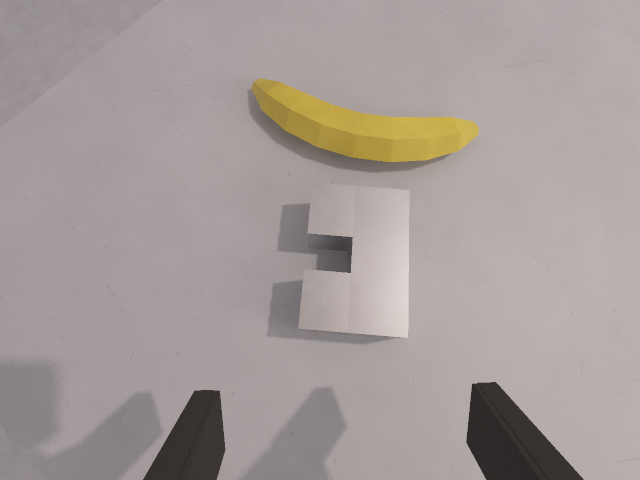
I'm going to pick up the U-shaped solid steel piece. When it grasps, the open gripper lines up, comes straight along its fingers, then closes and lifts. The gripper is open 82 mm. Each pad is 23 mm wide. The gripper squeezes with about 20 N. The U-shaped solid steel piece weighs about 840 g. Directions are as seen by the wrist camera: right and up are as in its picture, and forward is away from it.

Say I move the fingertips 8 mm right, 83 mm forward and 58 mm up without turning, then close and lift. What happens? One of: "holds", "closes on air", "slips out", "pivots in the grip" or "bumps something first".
holds
